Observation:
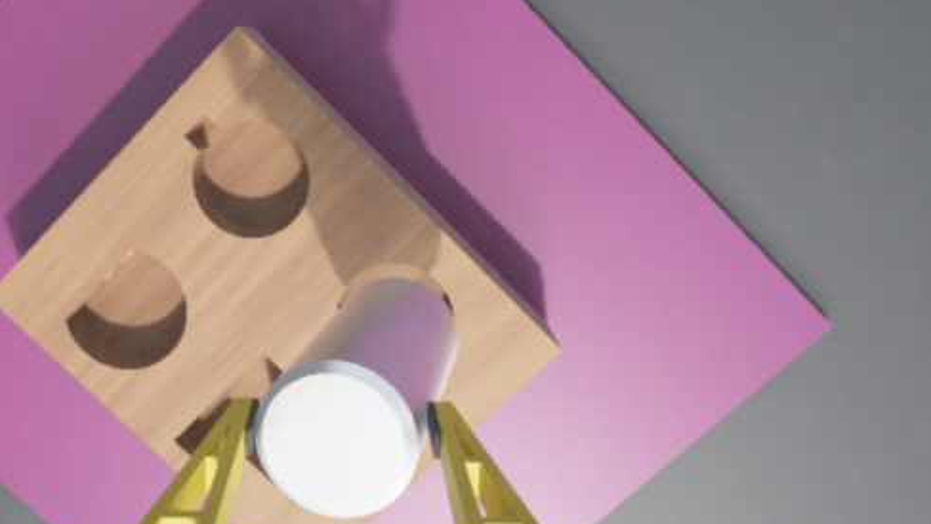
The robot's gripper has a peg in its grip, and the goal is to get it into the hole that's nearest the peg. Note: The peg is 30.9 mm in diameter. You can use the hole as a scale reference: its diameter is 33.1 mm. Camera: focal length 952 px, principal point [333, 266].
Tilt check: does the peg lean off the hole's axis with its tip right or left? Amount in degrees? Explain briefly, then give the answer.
Tip at [397, 334]
50 mm back along its center line: [355, 404]
If it were straight, that would be at [396, 406]
The difference has a component of 41.2 px left
At about 4.96 px/mm, that's 41.2 / 4.96 = 8.3 mm
Its back end leans asin(8.3 / 50) = 10° that way, so its tip points right
Answer: Right, 10 deg

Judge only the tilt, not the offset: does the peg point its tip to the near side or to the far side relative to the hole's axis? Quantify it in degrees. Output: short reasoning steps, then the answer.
Tip at [397, 334]
50 mm back along its center line: [355, 404]
If it were straight, that would be at [396, 406]
The difference has a component of 0.4 px to the far side
At about 4.67 px/mm, that's 0.4 / 4.67 = 0.1 mm
Its back end leans asin(0.1 / 50) = 0° that way
Answer: 0 deg

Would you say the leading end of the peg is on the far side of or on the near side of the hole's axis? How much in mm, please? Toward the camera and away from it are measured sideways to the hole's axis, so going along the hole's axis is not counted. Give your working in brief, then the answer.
Tip at [397, 334], hole at [394, 321]
Gap along the axis ≈ 25.3 mm
Pushed straight in, it lands at [397, 308]
Its miss has a component of 12.7 px to the near side
Scale that way ≈ 3.46 px/mm
Offset = 12.7 / 3.46 = 3.7 mm
Answer: Near side, 3.7 mm
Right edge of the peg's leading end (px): [450, 338]
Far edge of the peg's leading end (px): [396, 385]
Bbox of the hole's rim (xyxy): [335, 263, 453, 377]
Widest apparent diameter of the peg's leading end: 107 px
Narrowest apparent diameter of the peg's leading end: 100 px
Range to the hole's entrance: 26.7 cm
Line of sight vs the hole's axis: 16 deg
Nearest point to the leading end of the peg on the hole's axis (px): [393, 348]
